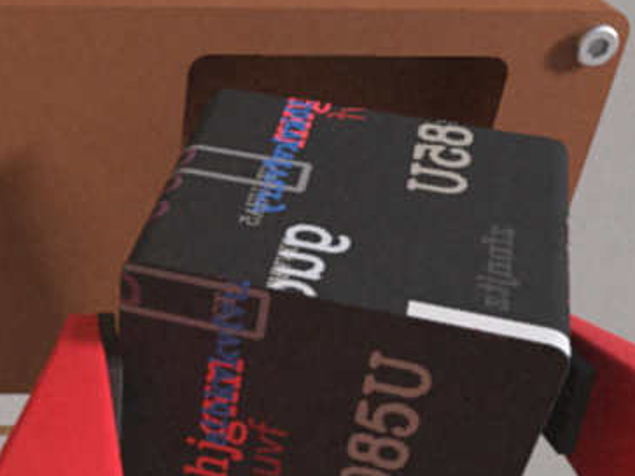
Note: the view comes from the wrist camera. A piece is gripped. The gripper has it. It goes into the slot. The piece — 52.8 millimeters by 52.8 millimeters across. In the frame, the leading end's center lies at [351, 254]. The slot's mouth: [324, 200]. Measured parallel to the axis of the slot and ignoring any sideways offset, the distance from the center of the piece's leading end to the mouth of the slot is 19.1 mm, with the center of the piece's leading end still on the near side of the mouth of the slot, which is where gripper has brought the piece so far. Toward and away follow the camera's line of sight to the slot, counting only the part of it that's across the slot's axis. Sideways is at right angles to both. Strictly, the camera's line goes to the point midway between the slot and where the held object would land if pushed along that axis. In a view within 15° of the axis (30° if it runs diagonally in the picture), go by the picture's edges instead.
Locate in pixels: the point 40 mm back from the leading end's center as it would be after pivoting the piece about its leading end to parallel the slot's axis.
[422, 407]

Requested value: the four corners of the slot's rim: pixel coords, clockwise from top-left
[189, 54], [513, 56], [437, 323], [164, 321]

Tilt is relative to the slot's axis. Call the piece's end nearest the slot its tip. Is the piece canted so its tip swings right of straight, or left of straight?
Right

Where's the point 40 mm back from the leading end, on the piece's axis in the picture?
[311, 416]

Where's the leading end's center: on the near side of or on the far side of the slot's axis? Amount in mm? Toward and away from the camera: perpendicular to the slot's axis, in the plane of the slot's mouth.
far side, 0.2 mm

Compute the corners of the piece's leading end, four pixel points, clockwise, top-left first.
[209, 85], [573, 140], [477, 405], [184, 340]

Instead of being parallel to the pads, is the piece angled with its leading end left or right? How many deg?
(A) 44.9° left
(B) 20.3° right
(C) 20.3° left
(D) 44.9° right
B

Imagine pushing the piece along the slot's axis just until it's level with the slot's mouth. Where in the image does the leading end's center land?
[326, 200]

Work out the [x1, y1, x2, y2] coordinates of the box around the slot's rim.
[164, 54, 513, 323]

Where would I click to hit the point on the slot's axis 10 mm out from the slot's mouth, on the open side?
[336, 227]
